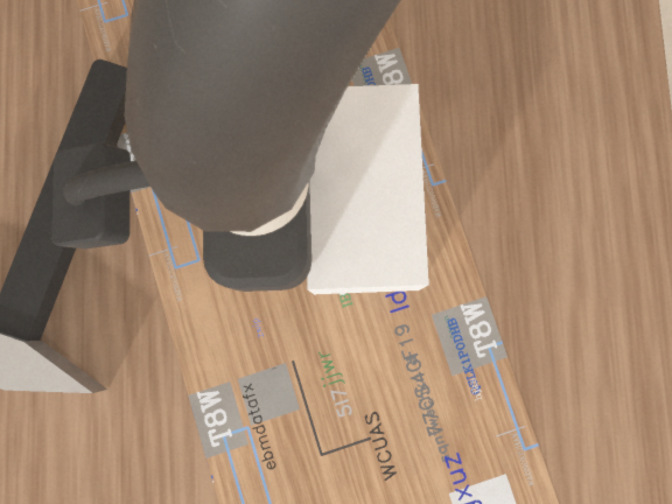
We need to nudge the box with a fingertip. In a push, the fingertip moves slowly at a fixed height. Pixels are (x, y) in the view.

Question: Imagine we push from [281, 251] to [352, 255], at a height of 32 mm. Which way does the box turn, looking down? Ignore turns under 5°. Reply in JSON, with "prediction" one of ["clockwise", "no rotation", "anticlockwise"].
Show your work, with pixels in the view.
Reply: In the view, it goes mostly right.
The center of mass is at [363, 194].
The push's line passes below the center of mass.
Pushing right, below the center of mass, turns it counterclockwise.
Answer: {"prediction": "anticlockwise"}
